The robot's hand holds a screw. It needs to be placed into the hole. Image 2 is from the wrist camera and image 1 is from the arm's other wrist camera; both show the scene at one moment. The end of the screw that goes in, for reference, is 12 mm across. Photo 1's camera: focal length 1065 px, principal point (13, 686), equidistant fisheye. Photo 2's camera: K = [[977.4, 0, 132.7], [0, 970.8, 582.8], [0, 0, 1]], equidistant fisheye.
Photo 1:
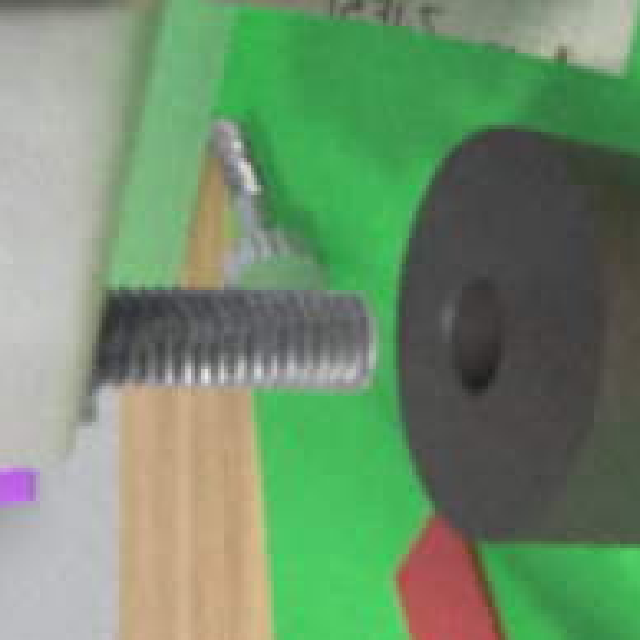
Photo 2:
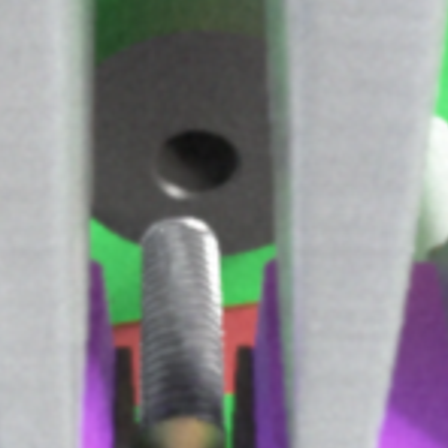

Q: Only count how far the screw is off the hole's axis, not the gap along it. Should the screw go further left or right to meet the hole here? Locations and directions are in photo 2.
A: right
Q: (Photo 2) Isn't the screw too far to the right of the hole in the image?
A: No
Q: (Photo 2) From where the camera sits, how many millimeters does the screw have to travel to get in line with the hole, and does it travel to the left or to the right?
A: 3.0 mm, to the right
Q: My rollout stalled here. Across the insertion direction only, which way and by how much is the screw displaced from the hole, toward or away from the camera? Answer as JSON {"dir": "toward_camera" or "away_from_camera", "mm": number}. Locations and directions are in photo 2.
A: {"dir": "away_from_camera", "mm": 7.7}
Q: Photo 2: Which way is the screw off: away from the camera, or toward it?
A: away
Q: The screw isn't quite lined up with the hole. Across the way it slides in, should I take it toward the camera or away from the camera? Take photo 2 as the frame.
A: toward
